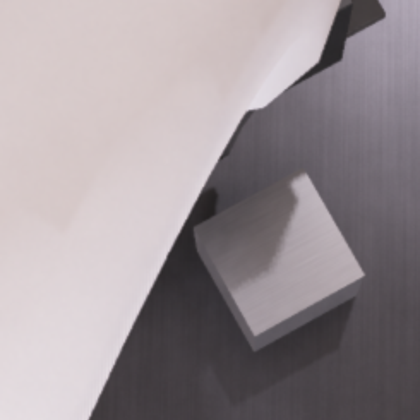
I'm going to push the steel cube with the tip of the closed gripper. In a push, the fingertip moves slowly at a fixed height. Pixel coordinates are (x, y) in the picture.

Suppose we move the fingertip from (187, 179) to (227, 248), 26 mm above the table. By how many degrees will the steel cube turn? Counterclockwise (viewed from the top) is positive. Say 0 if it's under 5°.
10
